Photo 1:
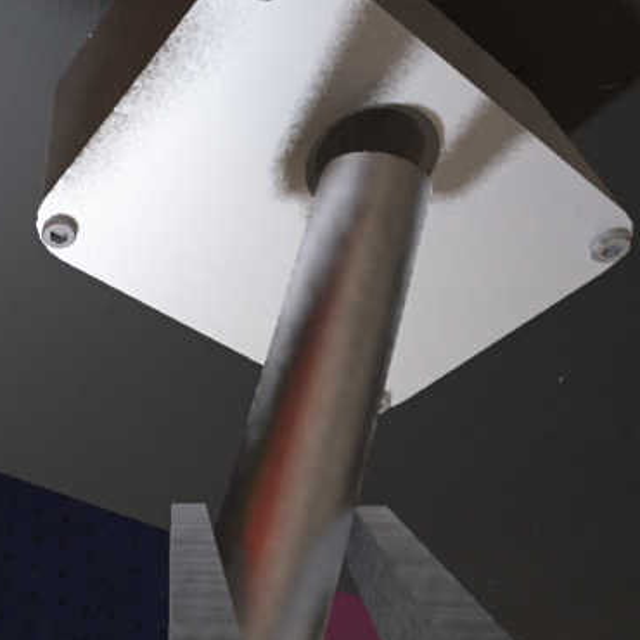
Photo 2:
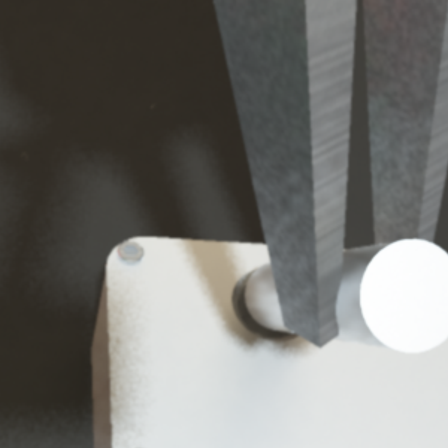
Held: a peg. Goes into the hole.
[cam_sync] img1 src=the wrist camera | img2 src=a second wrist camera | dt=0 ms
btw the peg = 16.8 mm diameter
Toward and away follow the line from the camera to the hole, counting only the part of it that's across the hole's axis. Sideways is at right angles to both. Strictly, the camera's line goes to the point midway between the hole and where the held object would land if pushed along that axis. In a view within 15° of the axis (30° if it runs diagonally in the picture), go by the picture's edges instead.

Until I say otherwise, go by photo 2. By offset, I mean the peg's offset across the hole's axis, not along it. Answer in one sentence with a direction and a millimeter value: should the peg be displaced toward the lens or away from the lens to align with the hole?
It should be displaced 0.8 mm away from the lens.

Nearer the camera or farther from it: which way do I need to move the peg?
Farther from it.

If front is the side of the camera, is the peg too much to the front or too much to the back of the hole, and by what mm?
Too much to the front, 0.8 mm.

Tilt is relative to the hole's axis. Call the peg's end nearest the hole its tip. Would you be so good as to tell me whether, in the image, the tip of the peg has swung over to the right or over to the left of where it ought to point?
It has swung 13° over to the left.

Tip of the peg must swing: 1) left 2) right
2

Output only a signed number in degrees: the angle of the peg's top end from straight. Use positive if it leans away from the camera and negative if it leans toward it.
-28

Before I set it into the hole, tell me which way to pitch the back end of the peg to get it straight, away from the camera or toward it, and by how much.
Away from the camera by 28°

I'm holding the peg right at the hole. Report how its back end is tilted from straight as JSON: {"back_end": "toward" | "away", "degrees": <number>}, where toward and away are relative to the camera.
{"back_end": "toward", "degrees": 28}
